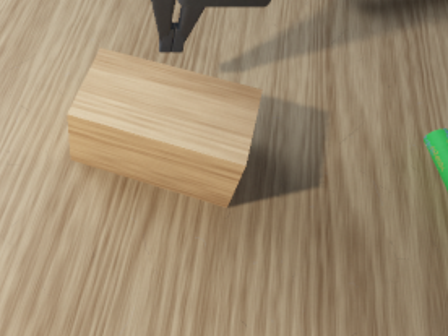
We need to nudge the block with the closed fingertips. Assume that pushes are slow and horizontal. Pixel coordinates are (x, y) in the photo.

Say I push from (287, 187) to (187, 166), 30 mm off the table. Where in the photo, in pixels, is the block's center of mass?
(162, 126)

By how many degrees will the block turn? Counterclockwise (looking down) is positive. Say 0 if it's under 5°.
-22
